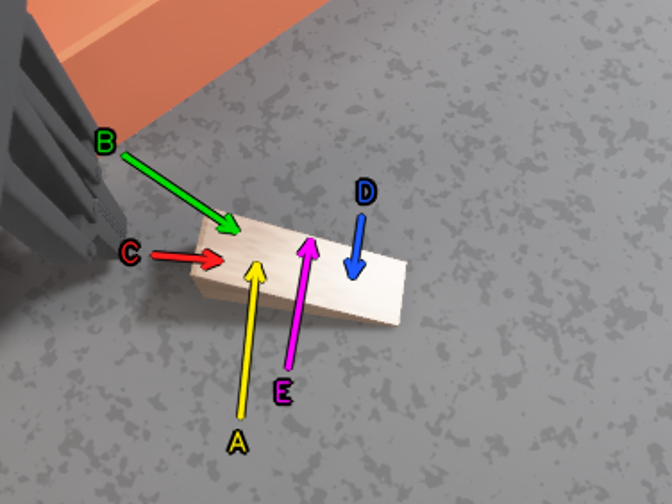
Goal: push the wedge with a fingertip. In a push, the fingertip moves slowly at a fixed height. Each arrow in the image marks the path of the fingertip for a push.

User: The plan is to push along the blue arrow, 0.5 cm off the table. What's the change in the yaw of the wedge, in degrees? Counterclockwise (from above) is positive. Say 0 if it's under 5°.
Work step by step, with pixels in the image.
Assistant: The push goes from (361, 216) to (352, 276).
In the image, it goes mostly down.
The center of mass is at (278, 269).
The push's line passes right of the center of mass.
Pushing down, right of the center of mass, turns it clockwise.
Answer: -26
